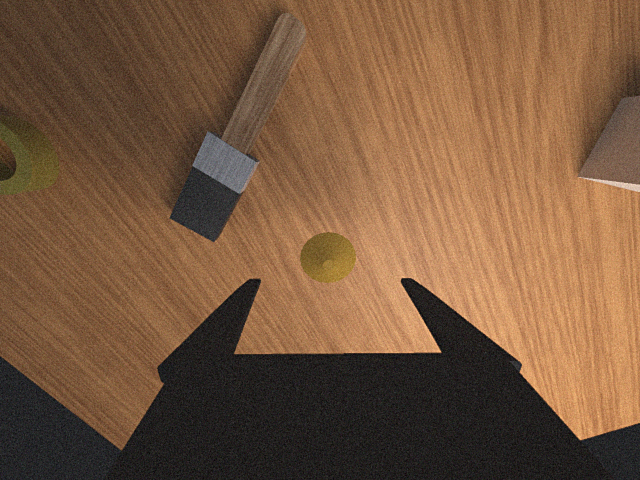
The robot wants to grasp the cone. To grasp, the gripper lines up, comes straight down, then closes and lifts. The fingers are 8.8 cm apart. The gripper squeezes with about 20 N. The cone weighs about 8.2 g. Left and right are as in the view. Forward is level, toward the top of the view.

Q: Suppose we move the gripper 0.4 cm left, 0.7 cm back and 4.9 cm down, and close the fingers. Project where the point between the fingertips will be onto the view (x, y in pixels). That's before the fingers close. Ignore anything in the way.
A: (322, 257)

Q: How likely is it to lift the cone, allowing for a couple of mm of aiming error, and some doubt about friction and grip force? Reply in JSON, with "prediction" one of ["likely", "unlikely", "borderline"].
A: {"prediction": "unlikely"}

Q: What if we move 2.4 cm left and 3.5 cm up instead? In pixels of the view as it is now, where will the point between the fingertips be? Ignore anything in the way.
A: (287, 316)

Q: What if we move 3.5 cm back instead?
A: (330, 325)

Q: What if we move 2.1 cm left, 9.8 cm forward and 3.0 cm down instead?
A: (296, 112)
